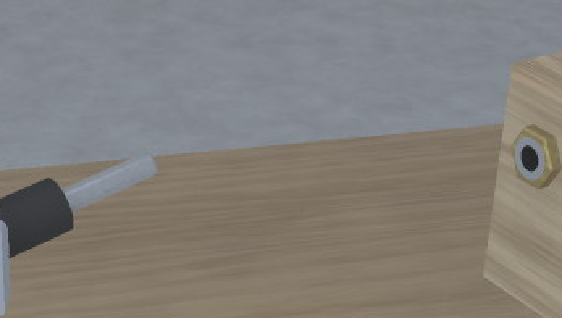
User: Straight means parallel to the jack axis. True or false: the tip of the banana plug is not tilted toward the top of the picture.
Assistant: False
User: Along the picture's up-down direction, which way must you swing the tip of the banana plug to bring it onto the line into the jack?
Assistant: Downward
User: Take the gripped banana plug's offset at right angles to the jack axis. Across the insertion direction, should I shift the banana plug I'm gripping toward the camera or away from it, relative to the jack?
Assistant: I should shift it toward the camera.
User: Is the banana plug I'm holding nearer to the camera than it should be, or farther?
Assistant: It's farther than it should be.
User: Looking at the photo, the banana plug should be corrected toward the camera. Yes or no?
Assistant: Yes
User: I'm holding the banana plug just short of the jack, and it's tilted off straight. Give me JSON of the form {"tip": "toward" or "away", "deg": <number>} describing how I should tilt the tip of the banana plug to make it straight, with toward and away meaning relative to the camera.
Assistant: {"tip": "away", "deg": 3}
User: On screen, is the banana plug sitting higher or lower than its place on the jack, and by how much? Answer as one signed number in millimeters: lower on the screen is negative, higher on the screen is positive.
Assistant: +14.4 mm
